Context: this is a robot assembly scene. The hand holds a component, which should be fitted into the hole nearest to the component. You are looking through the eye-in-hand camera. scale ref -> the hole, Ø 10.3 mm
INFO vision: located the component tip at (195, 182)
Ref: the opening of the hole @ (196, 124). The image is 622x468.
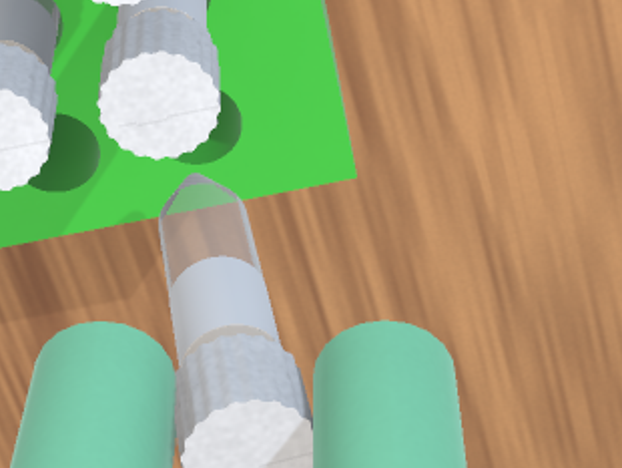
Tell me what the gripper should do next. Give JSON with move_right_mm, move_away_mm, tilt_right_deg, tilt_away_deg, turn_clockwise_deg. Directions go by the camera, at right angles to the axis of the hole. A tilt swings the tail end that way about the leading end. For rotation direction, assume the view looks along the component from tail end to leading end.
{"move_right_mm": 0.2, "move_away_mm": -1.2, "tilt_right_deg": -6, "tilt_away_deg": 1, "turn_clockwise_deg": 0}
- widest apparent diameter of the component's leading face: 21 px
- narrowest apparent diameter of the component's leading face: 18 px
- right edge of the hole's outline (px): (242, 124)
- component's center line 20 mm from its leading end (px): (216, 286)
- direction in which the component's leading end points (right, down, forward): [-0.14, -0.44, 0.89]
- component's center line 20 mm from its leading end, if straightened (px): (195, 290)
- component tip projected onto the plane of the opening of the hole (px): (194, 134)
